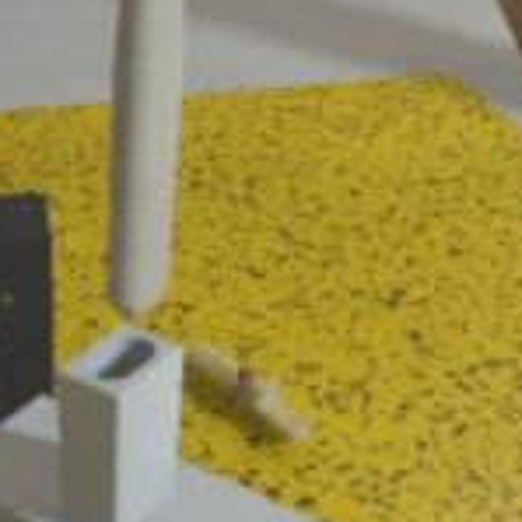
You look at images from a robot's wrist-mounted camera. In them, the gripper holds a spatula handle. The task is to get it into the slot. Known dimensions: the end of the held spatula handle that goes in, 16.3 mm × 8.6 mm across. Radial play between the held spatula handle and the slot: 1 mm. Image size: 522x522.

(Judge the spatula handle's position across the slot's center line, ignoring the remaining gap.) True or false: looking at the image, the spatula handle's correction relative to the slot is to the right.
False
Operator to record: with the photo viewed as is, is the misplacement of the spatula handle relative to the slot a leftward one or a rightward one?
Rightward
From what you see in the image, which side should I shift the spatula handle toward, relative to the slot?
The left
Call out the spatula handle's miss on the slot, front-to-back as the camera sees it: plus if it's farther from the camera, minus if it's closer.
+2.0 mm
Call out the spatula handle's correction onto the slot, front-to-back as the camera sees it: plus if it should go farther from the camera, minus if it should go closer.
-2.0 mm
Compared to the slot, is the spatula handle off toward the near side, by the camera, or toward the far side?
Toward the far side, 2.0 mm.
